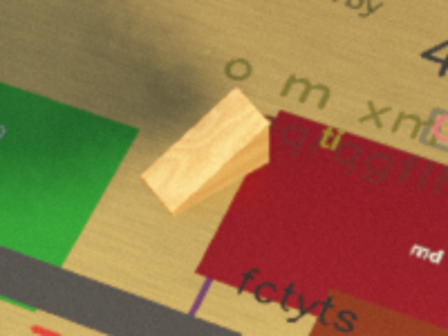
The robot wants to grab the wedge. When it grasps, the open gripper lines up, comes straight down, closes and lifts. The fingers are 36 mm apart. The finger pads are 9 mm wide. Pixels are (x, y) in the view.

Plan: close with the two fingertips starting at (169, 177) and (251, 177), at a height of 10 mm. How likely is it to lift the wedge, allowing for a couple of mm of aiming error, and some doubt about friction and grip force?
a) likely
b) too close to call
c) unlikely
c
